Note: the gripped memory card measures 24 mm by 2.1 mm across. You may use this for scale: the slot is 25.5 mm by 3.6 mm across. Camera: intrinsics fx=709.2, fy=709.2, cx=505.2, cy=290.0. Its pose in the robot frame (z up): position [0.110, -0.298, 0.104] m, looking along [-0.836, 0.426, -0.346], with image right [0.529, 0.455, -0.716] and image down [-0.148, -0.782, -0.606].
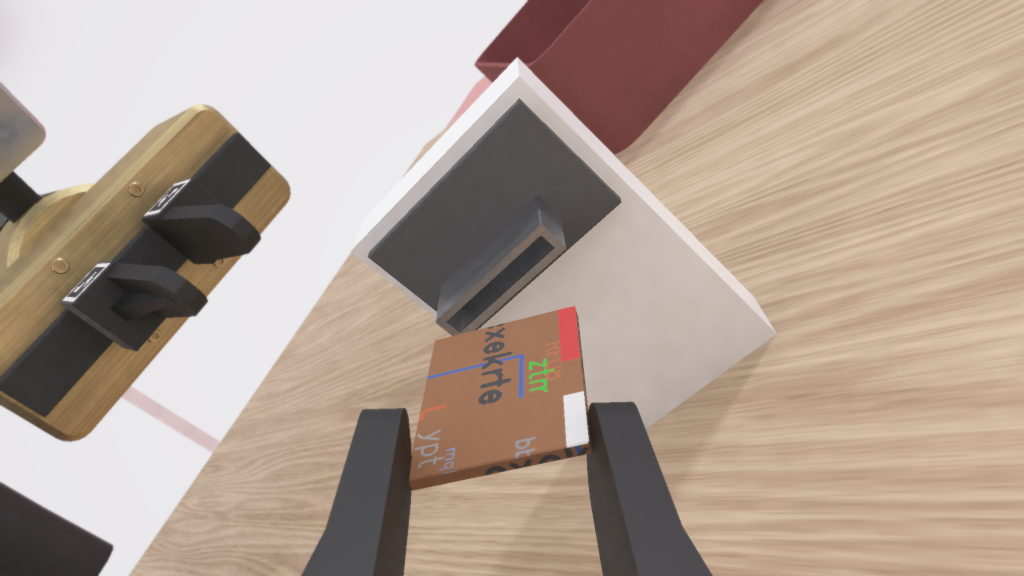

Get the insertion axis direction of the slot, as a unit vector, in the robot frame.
[-0.66, 0.75, 0.00]

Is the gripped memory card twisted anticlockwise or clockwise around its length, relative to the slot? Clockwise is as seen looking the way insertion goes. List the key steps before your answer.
Across its leading end, its midline runs from (437, 344) to (576, 310)
Matched to the slot, that would run from (456, 369) to (558, 283)
So it's rolled about 28° clockwise
=> clockwise

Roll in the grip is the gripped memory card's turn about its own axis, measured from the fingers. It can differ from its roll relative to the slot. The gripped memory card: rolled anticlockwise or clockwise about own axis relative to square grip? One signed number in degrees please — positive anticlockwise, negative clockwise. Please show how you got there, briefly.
Across its leading end, its midline runs from (437, 344) to (576, 310)
Square in the fingers, that would run from (432, 327) to (578, 328)
So it's rolled about 17° anticlockwise
=> +17

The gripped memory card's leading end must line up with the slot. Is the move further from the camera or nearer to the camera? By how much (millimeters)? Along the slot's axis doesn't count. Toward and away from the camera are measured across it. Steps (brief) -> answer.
Leading end at (505, 327), slot at (498, 285)
Gap along the axis ≈ 17.2 mm
Pushed straight in, it lands at (505, 278)
Its miss has a component of 7.9 px nearer to the camera
Scale that way ≈ 4.71 px/mm
Offset = 7.9 / 4.71 = 1.7 mm
=> further, 1.7 mm

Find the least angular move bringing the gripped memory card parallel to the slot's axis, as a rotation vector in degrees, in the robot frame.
[1, 1, 2]

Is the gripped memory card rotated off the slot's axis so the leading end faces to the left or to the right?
right

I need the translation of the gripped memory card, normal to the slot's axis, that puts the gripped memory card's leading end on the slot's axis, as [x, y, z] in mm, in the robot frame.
[-1.5, -1.3, -0.3]

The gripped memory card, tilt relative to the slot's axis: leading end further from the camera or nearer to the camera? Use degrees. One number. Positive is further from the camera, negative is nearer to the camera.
-1
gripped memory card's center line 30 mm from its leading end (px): (498, 456)
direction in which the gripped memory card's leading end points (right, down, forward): [0.03, -0.50, 0.86]
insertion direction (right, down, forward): [-0.01, -0.49, 0.87]
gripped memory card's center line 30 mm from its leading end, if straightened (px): (506, 454)
